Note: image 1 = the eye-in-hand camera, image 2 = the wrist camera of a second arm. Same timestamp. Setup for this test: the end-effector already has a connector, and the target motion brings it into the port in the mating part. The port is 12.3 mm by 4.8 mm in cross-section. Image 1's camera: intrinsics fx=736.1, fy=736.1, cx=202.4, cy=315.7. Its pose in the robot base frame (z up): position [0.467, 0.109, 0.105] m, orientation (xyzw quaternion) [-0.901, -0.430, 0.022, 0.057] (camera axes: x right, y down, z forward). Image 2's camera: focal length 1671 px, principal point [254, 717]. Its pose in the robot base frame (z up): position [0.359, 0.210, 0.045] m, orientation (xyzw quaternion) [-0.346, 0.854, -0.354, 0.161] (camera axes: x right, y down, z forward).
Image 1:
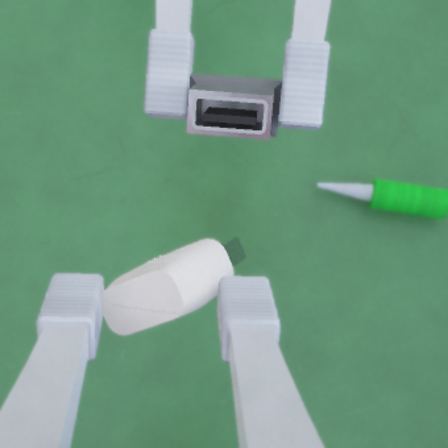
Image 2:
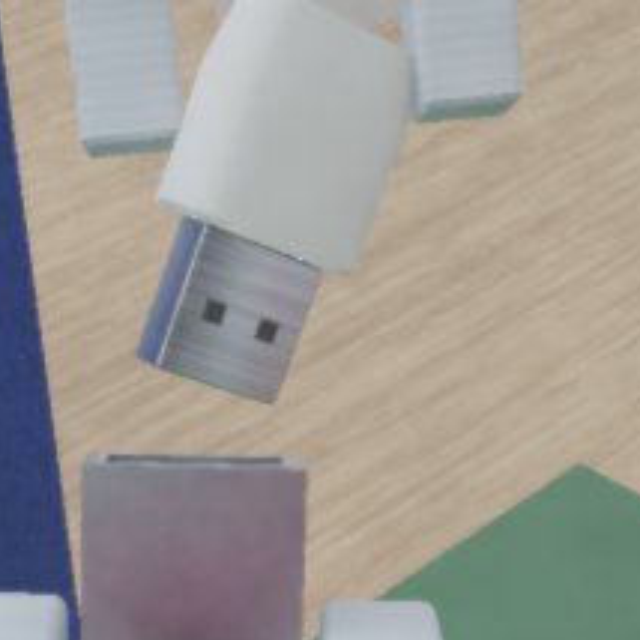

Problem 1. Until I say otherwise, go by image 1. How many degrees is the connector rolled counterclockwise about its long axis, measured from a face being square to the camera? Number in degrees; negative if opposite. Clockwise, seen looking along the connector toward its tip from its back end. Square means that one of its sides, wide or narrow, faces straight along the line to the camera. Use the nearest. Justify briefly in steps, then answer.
Across its tip, its midline runs from [211, 245] to [220, 267]
Square to the camera, that would run from [209, 246] to [222, 266]
So it's rolled about 10° clockwise
Final answer: -10
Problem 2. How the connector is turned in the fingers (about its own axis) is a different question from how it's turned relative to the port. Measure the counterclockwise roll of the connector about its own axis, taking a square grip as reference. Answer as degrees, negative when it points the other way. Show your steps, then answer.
Across its tip, its midline runs from [211, 245] to [220, 267]
Square in the fingers, that would run from [216, 245] to [215, 268]
So it's rolled about 27° counterclockwise
Final answer: +27
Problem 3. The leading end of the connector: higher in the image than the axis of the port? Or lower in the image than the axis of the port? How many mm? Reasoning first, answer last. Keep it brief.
Tip at [215, 256], port at [229, 114]
Gap along the axis ≈ 3.7 mm
Pushed straight in, it lands at [217, 251]
Its miss has a component of 136.7 px down in the image
Scale that way ≈ 5.29 px/mm
Offset = 136.7 / 5.29 = 25.8 mm
Final answer: 25.8 mm lower
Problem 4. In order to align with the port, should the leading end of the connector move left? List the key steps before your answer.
Tip at [215, 256], port at [229, 114]
Gap along the axis ≈ 3.7 mm
Pushed straight in, it lands at [217, 251]
Its miss has a component of 10.8 px left
Scale that way ≈ 5.31 px/mm
Offset = 10.8 / 5.31 = 2.0 mm
Final answer: No
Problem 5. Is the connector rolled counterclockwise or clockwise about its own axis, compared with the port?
Counterclockwise
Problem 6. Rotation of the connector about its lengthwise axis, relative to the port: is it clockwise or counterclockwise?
Counterclockwise
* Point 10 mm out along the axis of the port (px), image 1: [226, 121]
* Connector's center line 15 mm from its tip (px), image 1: [181, 278]
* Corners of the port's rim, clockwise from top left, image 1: [196, 98], [264, 103], [262, 130], [195, 125]
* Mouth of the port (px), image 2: [195, 460]
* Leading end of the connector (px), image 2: [204, 382]
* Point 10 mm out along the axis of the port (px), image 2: [197, 311]
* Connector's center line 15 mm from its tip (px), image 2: [267, 206]
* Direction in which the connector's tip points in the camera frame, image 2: [-0.35, 0.91, 0.24]
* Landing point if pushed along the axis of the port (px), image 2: [204, 426]
